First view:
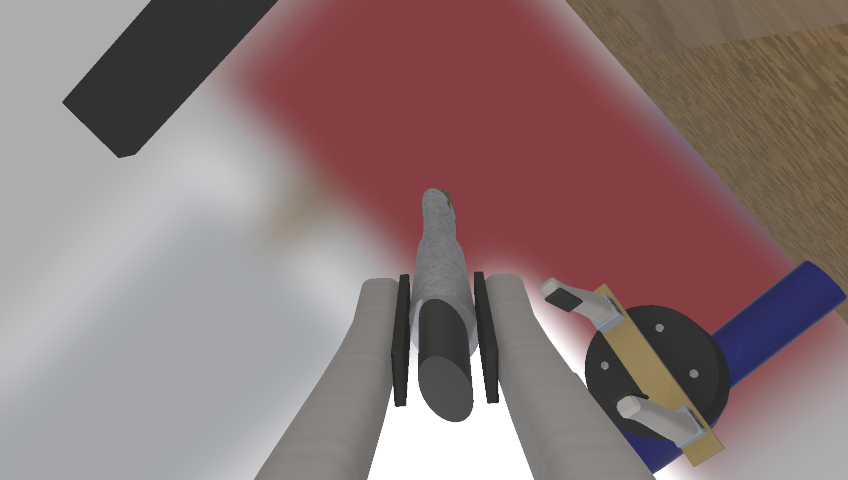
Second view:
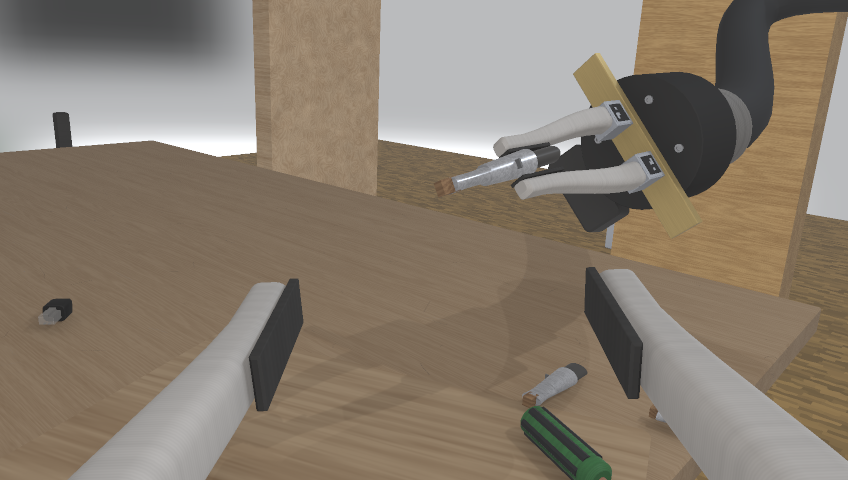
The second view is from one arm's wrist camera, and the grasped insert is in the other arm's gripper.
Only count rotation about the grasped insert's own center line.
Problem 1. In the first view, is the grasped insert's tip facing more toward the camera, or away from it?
Away
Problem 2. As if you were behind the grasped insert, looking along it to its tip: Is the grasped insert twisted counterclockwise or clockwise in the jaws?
Counterclockwise
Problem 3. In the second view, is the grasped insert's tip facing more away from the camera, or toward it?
Toward
